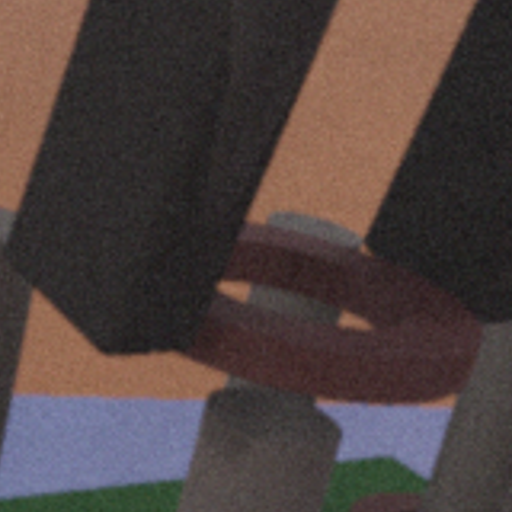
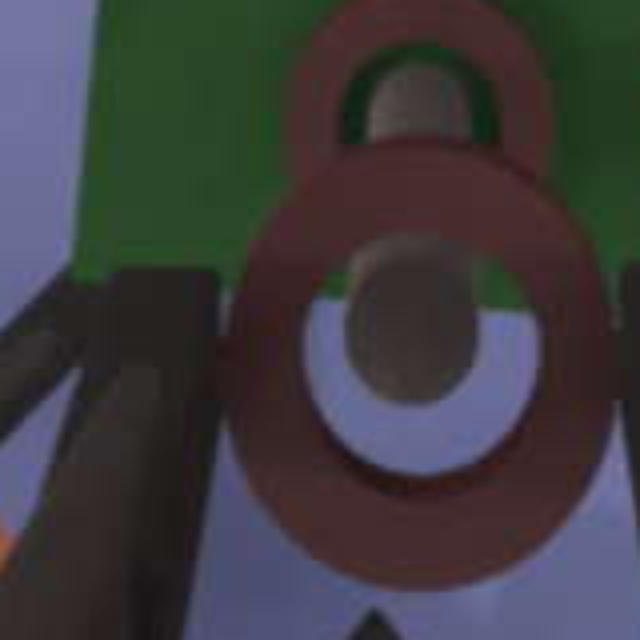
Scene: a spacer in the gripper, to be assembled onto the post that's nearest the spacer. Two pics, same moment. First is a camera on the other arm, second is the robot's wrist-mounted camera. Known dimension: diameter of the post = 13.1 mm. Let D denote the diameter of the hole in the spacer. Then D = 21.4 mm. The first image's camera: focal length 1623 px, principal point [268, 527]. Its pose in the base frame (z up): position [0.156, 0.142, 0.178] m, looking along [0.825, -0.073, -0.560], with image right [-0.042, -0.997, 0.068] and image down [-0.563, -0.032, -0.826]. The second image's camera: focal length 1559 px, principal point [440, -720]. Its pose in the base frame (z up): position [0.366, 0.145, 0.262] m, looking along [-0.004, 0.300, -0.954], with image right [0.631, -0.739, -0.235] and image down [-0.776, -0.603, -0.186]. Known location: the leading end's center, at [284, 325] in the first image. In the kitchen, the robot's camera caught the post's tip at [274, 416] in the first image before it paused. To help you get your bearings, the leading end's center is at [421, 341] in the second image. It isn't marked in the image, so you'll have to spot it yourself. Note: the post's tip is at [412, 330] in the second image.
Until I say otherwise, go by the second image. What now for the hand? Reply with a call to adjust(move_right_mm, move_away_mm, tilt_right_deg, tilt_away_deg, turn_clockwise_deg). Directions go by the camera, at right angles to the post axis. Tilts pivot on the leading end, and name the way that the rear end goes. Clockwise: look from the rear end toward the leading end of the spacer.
adjust(-0.9, 2.6, 0, 0, 0)
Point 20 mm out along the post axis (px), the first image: [331, 210]
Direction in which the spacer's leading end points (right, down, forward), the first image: [-0.24, 0.88, 0.41]
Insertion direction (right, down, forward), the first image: [-0.25, 0.88, 0.41]
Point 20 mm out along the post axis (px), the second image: [407, 448]
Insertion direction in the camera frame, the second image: [0.00, 0.18, 0.98]
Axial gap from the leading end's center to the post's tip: 8 mm
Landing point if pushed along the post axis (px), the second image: [422, 300]
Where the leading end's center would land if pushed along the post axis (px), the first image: [263, 403]

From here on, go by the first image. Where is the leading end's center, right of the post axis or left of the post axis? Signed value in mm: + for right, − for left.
-1
